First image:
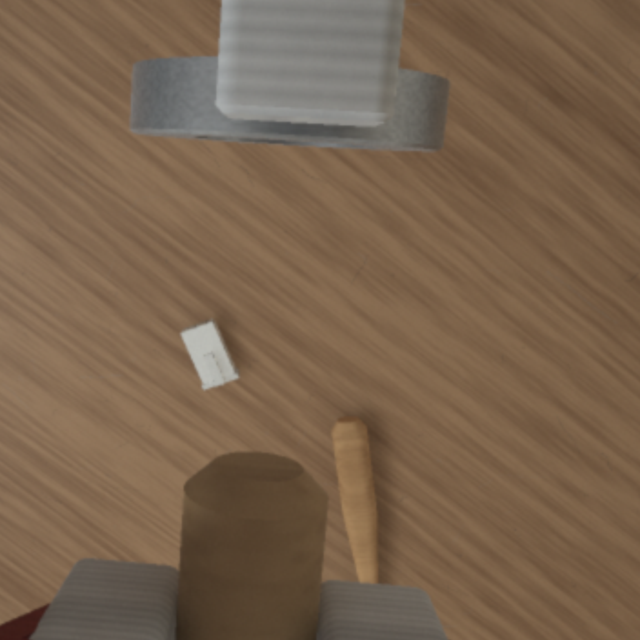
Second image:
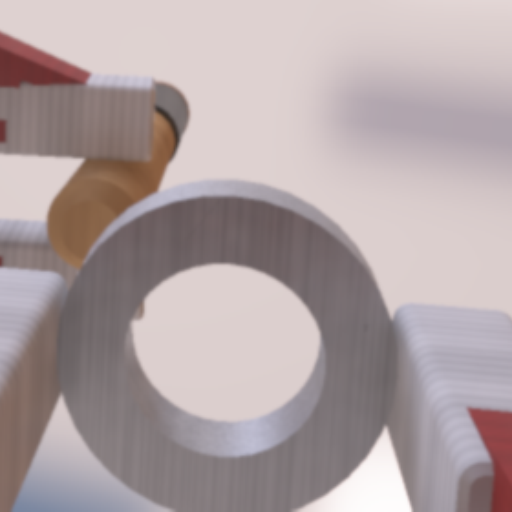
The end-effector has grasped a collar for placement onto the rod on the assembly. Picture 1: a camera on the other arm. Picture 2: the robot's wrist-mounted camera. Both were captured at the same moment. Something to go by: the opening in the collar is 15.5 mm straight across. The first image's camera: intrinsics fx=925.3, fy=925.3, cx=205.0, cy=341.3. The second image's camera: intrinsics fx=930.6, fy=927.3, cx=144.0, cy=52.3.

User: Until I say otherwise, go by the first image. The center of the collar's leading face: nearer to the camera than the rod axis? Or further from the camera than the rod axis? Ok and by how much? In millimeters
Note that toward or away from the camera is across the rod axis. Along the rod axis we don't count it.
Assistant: 15.4 mm further
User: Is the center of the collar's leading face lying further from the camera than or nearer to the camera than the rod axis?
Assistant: further
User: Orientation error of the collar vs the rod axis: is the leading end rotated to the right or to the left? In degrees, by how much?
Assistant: 0°
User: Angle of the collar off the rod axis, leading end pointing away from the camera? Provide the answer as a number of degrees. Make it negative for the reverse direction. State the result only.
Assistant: 0
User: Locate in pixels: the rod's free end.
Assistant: (257, 466)
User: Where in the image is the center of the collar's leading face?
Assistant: (284, 142)
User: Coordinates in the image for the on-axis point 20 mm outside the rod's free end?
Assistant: (277, 193)
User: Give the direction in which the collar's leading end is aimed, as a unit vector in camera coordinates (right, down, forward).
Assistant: [-0.06, 0.98, 0.20]
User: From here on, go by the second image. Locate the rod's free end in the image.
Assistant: (90, 230)
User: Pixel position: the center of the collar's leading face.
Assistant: (225, 332)
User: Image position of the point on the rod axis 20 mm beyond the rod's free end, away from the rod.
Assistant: (52, 297)
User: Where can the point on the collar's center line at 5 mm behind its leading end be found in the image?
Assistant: (223, 358)
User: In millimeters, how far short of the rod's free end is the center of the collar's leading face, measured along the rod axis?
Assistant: 23.8 mm
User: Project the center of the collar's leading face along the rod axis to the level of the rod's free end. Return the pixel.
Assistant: (230, 244)
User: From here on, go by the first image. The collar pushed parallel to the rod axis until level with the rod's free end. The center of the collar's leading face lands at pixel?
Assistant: (264, 411)
